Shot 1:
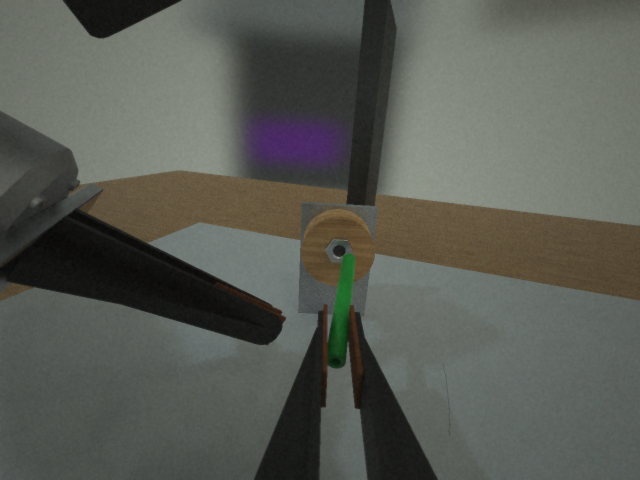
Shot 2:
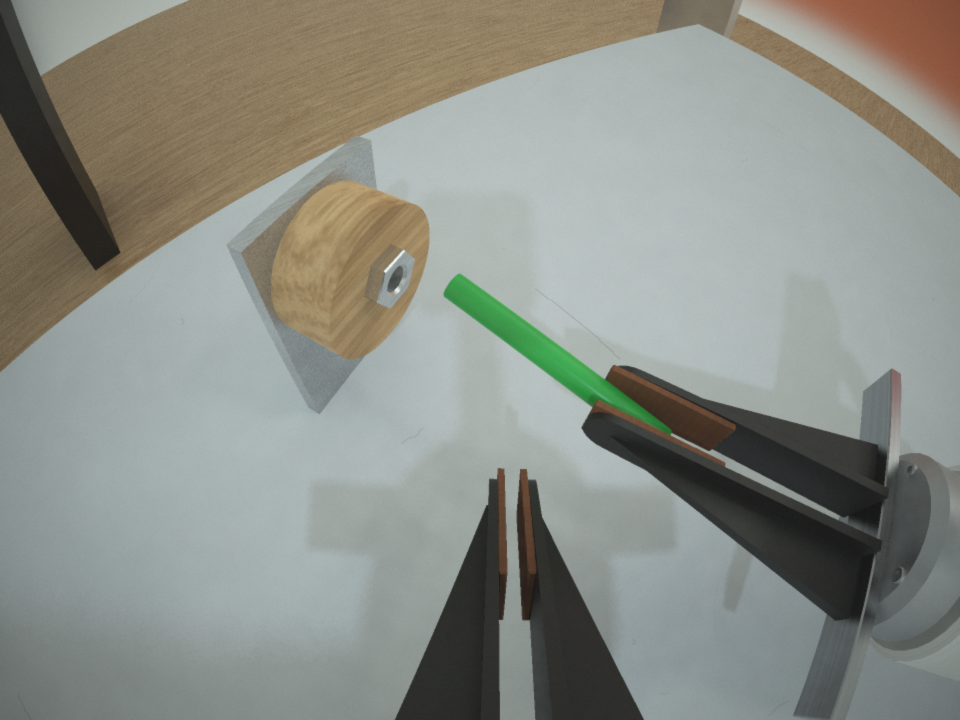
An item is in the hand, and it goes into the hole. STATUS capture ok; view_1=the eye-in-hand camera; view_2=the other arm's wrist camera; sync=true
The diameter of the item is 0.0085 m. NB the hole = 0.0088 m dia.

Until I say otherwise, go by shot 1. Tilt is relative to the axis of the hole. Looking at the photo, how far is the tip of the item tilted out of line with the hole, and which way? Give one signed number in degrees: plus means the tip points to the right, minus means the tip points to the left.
9°
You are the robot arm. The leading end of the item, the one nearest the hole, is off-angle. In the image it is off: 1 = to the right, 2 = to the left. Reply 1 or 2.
1
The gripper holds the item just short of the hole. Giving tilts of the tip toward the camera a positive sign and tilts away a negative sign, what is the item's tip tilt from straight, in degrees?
+7°
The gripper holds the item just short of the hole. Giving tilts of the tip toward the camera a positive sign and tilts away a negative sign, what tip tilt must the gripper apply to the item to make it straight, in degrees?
-7°
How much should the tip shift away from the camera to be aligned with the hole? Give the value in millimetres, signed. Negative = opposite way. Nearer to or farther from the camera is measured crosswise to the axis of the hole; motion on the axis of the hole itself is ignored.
+1
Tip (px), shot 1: [348, 259]
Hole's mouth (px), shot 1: [339, 251]
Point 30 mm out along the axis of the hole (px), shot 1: [341, 272]
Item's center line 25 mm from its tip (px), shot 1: [345, 283]
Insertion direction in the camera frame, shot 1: [0.02, -0.35, 0.94]
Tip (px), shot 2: [452, 285]
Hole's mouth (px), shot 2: [397, 280]
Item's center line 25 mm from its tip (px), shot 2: [521, 335]
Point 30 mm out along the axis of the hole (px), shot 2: [484, 321]
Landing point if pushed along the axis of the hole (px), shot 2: [406, 264]
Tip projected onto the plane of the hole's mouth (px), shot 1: [347, 249]
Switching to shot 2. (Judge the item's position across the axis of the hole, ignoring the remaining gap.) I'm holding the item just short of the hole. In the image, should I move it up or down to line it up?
down
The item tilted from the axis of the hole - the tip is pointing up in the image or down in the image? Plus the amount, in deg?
11 degrees up
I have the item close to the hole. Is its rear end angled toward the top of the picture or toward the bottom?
Bottom
